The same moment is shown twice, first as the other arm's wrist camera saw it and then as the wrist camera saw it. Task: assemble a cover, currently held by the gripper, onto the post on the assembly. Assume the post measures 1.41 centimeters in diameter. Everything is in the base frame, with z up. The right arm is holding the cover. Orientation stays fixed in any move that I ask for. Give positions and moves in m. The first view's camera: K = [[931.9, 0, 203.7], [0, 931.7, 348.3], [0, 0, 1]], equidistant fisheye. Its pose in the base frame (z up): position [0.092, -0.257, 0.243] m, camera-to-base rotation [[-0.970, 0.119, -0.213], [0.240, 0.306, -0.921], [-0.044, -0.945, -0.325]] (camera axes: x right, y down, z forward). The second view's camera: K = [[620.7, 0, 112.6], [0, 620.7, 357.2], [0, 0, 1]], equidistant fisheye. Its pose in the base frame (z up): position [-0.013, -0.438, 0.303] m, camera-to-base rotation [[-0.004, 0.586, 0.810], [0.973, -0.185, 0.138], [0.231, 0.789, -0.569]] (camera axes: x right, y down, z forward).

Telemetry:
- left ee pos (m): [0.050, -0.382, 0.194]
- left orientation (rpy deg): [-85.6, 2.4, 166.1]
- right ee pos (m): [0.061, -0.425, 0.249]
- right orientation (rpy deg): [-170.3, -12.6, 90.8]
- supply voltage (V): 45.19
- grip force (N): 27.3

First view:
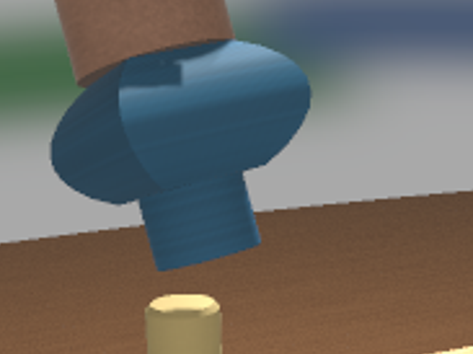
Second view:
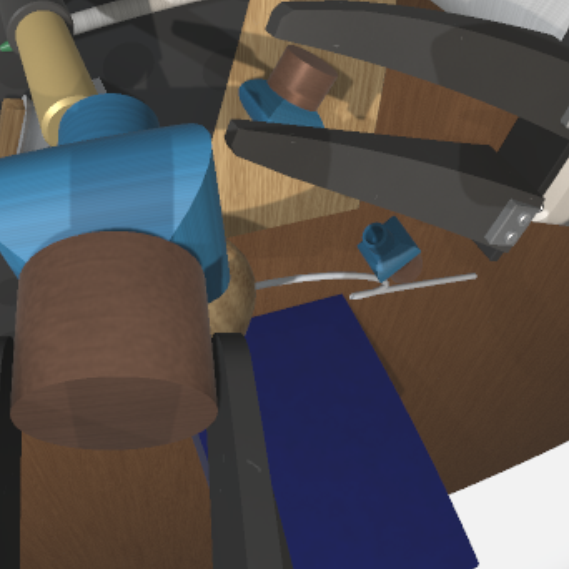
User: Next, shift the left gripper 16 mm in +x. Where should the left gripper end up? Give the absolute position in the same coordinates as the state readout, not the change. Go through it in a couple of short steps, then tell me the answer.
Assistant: Now at [0.050, -0.382, 0.194]
Move by [0.016, 0.000, 0.000]
x: 0.050 + 0.016 = 0.066
y: -0.382 + 0.000 = -0.382
z: 0.194 + 0.000 = 0.194
Final answer: [0.066, -0.382, 0.194]
